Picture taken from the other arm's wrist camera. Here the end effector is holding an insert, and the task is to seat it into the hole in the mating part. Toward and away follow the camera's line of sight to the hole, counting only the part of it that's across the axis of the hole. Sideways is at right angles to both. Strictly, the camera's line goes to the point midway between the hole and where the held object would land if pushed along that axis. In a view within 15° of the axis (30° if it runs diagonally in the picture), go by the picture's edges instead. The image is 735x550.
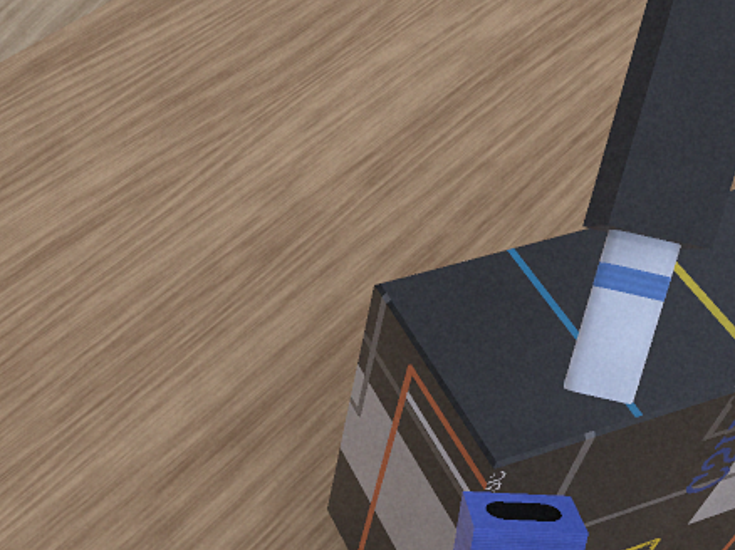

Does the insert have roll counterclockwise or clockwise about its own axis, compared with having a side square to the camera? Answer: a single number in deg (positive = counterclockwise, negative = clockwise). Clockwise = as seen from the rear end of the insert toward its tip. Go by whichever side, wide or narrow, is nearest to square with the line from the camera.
+20
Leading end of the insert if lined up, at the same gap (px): (546, 393)
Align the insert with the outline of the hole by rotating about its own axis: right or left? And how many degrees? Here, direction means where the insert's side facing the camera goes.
1° right
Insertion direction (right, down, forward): [-0.02, 0.88, 0.47]
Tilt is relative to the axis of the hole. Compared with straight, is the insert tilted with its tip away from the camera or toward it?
It's tilted with its tip toward the camera.
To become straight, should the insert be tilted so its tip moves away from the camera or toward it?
It should be tilted so its tip moves away from the camera.
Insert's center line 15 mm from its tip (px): (665, 168)
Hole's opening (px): (523, 511)
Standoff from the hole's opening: 9 mm
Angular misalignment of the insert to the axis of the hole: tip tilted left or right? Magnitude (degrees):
4° left
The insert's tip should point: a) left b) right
b
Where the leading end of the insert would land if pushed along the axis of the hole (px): (571, 514)
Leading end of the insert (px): (597, 396)
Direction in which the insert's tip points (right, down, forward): [-0.22, 0.96, 0.19]
